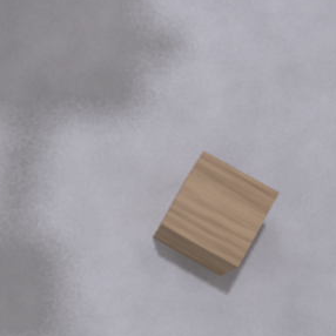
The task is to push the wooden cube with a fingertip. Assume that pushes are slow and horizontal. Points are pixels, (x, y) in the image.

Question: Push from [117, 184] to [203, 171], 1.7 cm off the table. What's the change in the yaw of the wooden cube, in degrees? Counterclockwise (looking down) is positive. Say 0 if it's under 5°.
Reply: -24
